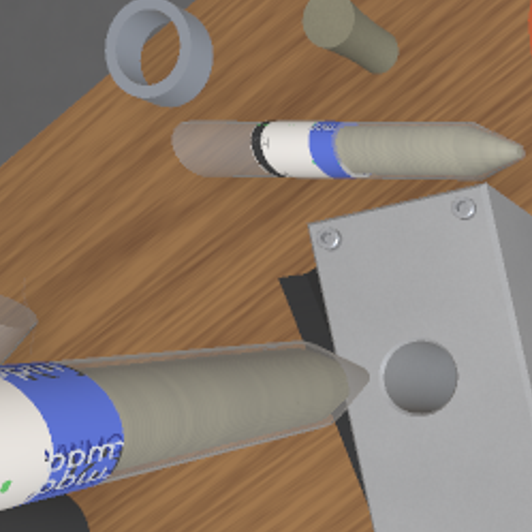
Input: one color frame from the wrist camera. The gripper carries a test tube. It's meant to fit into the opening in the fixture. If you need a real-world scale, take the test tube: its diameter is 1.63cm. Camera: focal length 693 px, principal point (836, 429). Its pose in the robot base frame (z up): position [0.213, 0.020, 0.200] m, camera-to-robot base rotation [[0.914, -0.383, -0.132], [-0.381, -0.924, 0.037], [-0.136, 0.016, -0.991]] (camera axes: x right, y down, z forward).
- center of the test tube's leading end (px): (359, 376)
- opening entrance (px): (418, 377)
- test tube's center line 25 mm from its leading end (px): (257, 393)
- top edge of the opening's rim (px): (423, 340)
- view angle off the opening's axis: 32°
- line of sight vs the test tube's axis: 36°
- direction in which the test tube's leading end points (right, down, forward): [0.01, -0.19, 0.98]
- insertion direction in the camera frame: [0.01, 0.01, 1.00]
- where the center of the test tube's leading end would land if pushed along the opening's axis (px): (418, 383)
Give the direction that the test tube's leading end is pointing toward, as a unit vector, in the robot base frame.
[-0.04, 0.21, -0.98]
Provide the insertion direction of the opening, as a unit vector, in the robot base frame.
[-0.13, 0.02, -0.99]
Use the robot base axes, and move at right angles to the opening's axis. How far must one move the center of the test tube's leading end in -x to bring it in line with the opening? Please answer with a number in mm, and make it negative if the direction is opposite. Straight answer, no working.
-0.6
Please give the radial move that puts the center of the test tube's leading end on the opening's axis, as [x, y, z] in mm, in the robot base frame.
[0.6, 1.4, -0.1]
